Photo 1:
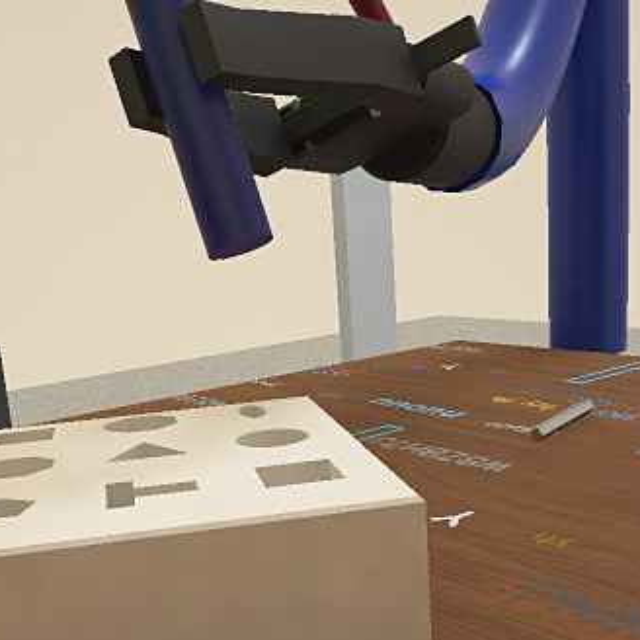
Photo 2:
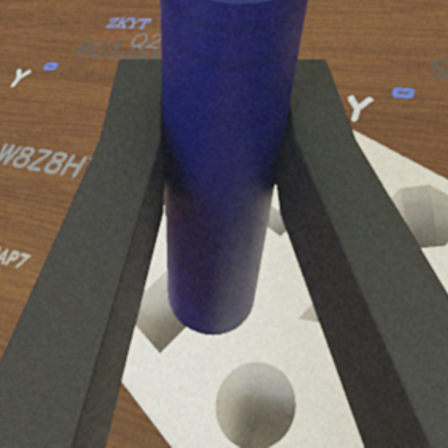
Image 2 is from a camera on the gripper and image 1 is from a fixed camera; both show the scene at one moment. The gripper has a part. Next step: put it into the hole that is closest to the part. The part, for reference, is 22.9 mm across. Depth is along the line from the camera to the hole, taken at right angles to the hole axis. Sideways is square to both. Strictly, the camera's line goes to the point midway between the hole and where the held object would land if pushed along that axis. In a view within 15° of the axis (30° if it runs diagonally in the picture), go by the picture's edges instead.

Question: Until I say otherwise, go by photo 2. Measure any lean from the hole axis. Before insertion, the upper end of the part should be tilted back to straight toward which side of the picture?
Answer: Left

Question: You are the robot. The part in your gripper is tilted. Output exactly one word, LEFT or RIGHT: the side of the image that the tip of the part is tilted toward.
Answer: LEFT

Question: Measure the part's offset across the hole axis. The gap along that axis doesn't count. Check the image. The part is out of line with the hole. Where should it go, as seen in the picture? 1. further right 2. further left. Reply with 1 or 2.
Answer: 2

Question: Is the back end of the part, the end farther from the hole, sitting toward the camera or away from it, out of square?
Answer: Toward the camera
